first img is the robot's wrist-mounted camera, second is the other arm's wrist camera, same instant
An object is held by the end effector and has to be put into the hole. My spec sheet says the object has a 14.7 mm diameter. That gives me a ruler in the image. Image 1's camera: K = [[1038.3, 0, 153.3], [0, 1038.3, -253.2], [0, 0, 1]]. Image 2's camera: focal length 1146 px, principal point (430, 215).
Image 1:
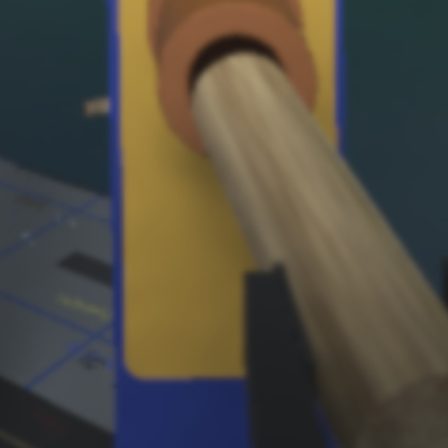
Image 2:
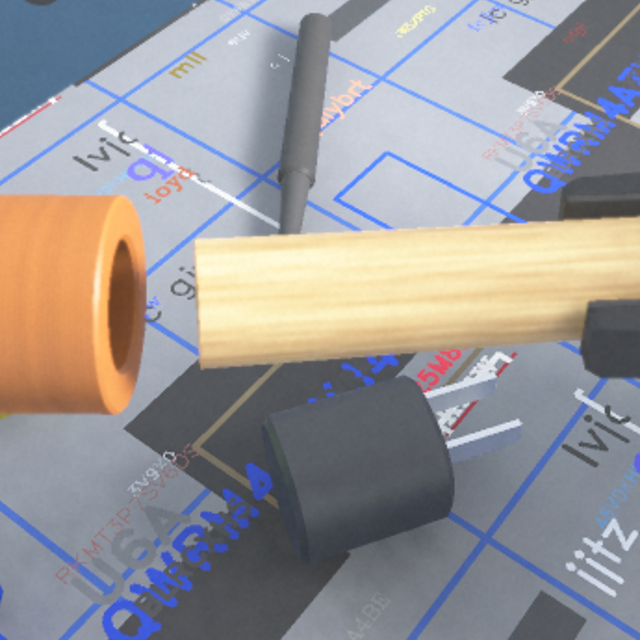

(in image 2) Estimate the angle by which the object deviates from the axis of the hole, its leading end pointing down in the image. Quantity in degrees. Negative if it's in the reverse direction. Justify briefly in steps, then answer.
Leading end at (197, 304)
50 mm back along its center line: (610, 278)
If it were straight, that would be at (634, 308)
The difference has a component of 30.8 px up in the image
At about 8.42 px/mm, that's 30.8 / 8.42 = 3.7 mm
Its tail end leans asin(3.7 / 50) = 4° that way, so its leading end points down in the image
Answer: 4
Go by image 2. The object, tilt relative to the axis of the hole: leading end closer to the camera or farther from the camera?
closer
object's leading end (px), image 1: (241, 103)
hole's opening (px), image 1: (237, 84)
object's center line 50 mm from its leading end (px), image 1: (370, 333)
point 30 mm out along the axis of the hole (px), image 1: (254, 168)
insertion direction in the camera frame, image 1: [0.01, -0.02, 1.00]
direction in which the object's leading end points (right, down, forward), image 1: [-0.17, -0.11, 0.98]
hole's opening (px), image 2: (124, 304)
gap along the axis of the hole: 8.2 mm
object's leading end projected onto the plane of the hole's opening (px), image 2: (124, 303)
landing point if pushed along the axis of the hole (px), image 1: (237, 83)
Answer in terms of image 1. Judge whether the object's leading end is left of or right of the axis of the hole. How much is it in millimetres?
right, 0.1 mm
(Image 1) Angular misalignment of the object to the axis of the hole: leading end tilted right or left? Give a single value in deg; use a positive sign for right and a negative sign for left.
-9
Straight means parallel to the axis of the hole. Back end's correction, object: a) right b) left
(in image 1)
b
